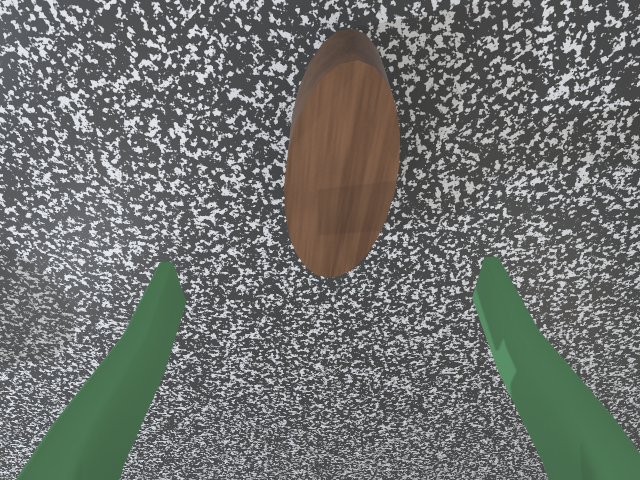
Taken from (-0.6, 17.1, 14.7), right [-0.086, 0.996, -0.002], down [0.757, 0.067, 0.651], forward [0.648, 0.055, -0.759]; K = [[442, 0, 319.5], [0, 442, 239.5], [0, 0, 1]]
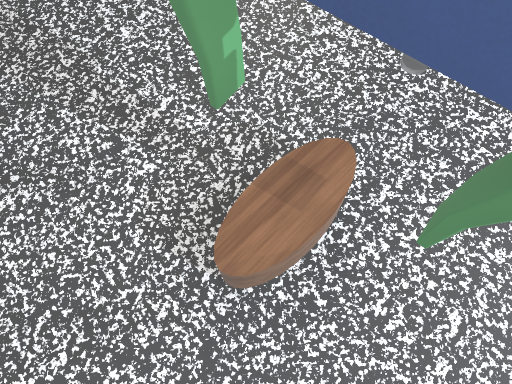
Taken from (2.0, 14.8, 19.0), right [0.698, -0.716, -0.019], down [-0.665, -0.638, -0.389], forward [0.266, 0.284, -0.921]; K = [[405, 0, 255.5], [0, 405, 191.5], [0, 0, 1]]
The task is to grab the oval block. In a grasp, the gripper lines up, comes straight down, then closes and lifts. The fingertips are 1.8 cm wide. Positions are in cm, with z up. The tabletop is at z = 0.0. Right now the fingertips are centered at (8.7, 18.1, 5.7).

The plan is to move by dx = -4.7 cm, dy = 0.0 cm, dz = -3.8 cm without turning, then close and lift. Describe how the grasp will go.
It's held firmly, and lifts cleanly.

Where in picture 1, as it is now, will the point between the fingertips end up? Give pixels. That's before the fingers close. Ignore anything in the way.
(341, 72)
